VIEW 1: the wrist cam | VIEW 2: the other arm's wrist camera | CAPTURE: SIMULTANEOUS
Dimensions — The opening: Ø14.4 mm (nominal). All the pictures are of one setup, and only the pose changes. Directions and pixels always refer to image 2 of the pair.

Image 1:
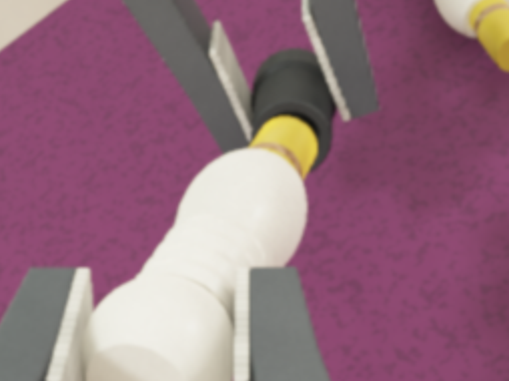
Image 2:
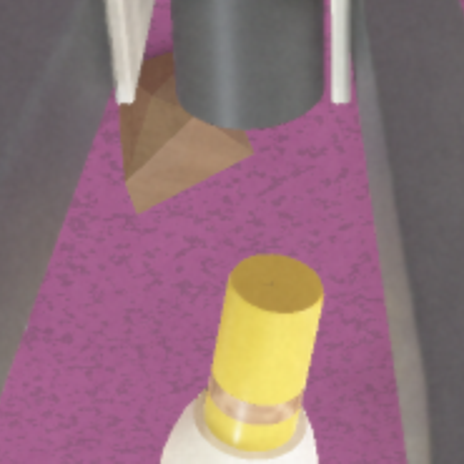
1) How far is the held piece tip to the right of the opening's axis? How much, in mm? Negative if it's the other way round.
2.6
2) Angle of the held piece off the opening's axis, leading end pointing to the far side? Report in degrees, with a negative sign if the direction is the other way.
4
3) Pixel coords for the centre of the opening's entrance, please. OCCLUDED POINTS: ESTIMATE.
[250, 88]
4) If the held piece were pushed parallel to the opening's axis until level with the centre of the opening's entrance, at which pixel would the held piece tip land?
[272, 127]

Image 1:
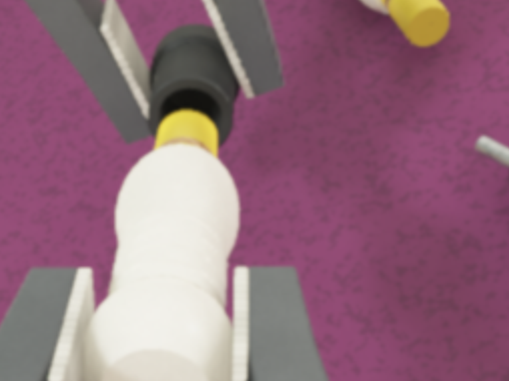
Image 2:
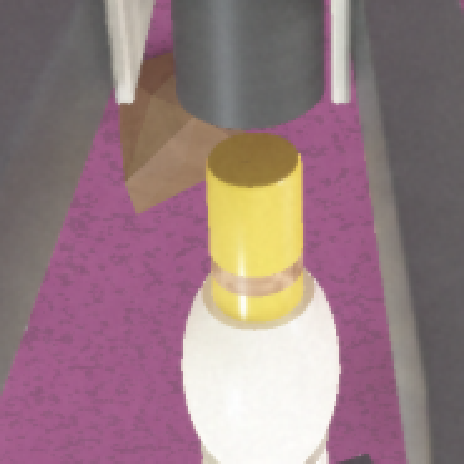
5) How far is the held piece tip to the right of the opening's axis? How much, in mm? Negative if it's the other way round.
0.0
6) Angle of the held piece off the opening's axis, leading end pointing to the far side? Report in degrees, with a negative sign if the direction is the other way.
0
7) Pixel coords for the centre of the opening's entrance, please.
[250, 88]
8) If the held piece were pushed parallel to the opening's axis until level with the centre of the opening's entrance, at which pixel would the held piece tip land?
[250, 88]
